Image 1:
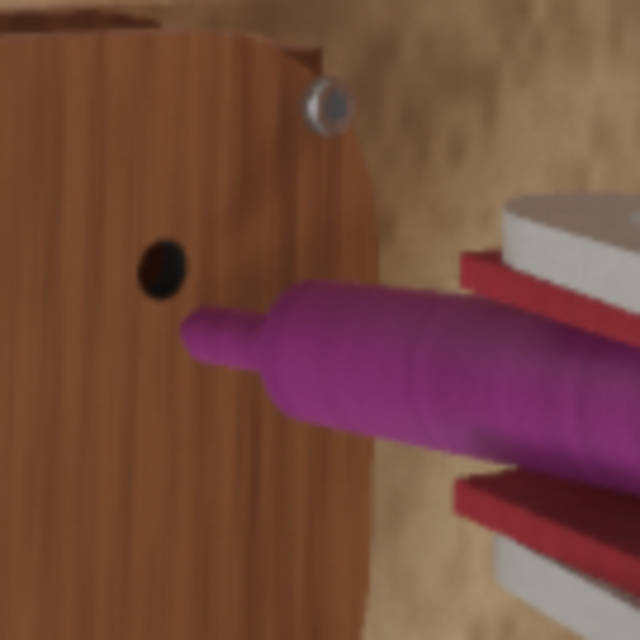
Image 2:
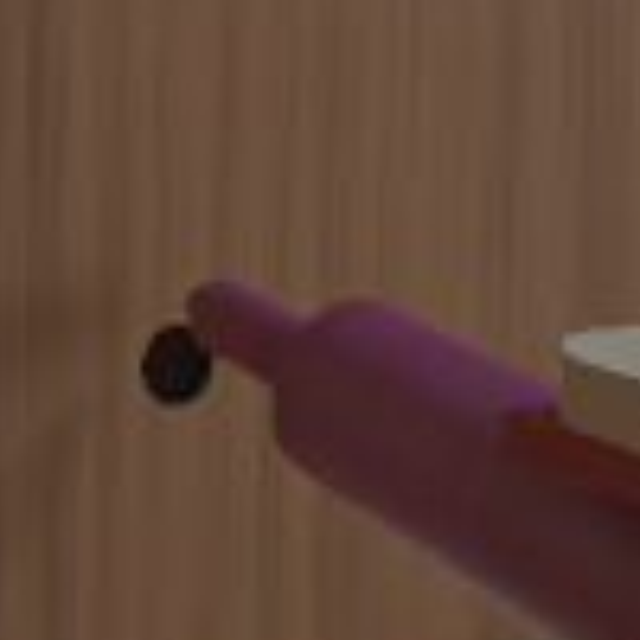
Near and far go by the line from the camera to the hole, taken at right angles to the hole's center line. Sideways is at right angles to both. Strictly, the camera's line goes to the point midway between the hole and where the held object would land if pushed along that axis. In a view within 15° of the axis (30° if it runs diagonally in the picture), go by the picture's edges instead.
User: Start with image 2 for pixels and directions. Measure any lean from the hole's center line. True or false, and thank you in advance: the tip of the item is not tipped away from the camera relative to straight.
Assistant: True
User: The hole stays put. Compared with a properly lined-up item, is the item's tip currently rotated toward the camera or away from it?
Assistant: The tip is rotated 3° toward the camera.
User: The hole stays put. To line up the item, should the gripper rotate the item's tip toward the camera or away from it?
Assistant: Rotate the tip 3° away from the camera.
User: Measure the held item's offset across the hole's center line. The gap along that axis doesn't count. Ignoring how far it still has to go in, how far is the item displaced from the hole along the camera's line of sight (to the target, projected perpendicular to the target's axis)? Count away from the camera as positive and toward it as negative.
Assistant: -1.5 mm
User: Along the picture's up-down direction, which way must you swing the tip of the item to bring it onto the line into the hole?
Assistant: Downward
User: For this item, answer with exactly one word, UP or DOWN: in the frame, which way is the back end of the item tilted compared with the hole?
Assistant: DOWN
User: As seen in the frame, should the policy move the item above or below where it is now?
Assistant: Below
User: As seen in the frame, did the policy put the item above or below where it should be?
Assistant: Above
